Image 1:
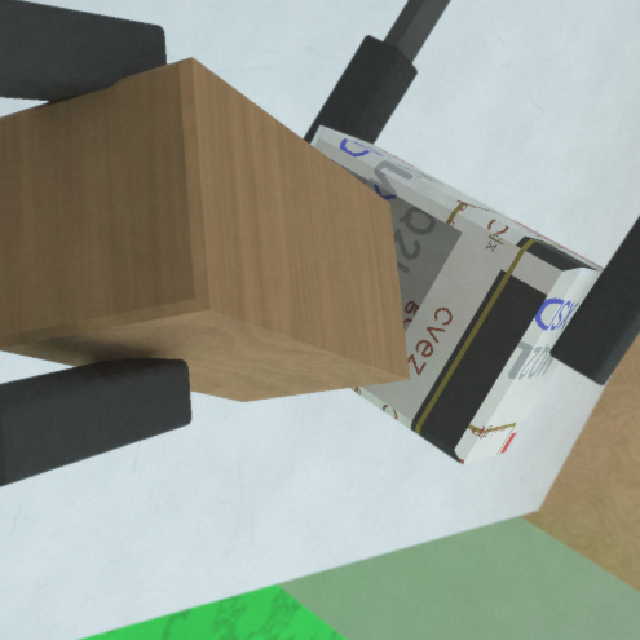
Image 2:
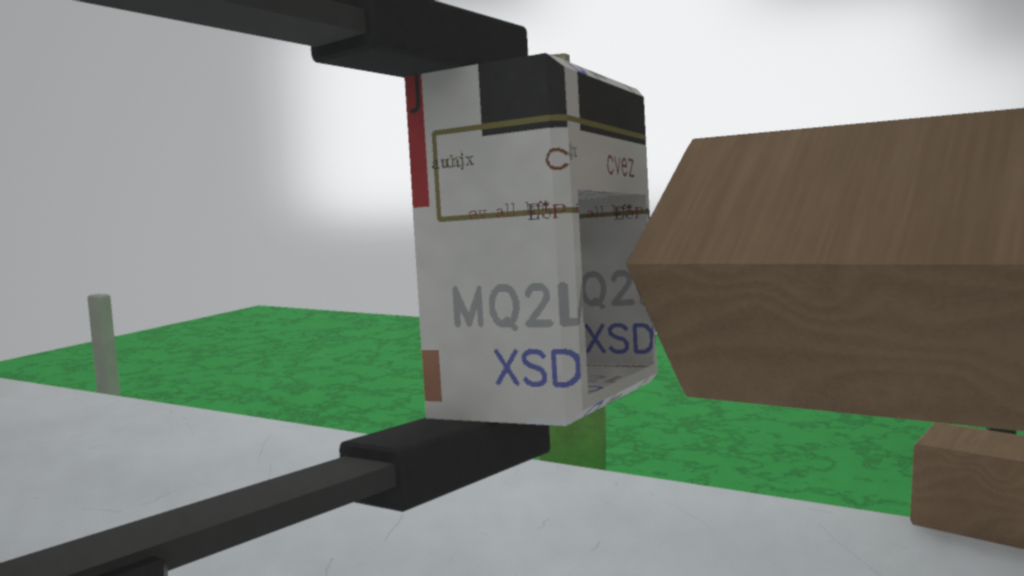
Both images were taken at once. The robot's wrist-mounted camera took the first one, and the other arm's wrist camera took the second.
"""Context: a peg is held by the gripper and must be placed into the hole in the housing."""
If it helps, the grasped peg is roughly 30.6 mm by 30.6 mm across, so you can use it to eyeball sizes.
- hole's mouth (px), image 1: (347, 266)
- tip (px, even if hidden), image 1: (318, 306)
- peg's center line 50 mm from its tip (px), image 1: (177, 245)
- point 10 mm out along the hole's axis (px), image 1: (323, 264)
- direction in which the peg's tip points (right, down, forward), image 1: [0.51, 0.18, 0.84]
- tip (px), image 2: (683, 267)
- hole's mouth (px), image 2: (619, 285)
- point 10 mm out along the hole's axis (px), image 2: (678, 284)
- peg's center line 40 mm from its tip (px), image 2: (946, 269)
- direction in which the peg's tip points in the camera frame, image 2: [-0.80, -0.02, 0.59]
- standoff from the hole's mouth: 9 mm
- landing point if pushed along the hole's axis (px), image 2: (633, 269)
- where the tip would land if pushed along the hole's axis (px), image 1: (339, 307)
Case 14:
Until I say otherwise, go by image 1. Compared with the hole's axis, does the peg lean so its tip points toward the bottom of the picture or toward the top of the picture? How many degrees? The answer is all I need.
down, 9 deg
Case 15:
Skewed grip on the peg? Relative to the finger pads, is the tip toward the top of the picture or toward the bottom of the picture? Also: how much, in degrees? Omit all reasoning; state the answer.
down, 15 deg
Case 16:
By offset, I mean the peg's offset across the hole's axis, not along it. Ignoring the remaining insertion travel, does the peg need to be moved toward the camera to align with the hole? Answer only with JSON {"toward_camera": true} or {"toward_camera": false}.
{"toward_camera": true}
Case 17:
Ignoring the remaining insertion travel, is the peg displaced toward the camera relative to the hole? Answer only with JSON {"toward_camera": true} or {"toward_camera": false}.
{"toward_camera": false}
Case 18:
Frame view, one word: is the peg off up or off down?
down
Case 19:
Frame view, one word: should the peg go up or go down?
up
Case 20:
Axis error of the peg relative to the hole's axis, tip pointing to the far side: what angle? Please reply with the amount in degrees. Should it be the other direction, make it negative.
+2
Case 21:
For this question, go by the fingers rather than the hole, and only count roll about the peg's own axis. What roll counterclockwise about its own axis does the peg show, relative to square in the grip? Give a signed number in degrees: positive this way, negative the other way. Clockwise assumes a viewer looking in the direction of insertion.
+8
